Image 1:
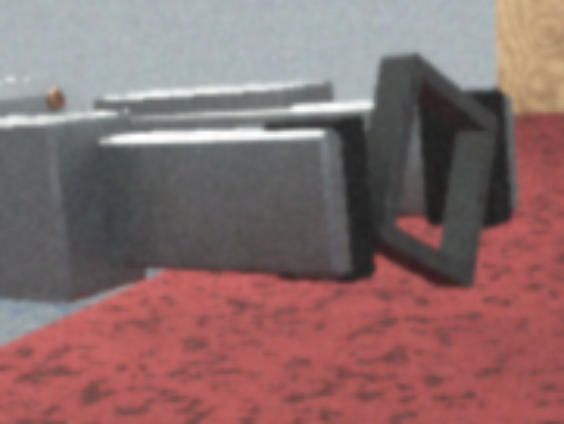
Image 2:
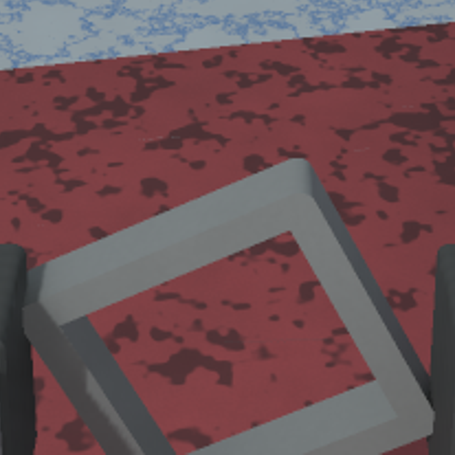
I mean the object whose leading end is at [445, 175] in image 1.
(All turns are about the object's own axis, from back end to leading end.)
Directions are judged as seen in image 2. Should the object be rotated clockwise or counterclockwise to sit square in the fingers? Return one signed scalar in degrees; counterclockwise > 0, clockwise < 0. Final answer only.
-26
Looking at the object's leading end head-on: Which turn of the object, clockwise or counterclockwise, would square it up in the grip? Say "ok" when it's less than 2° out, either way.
counterclockwise
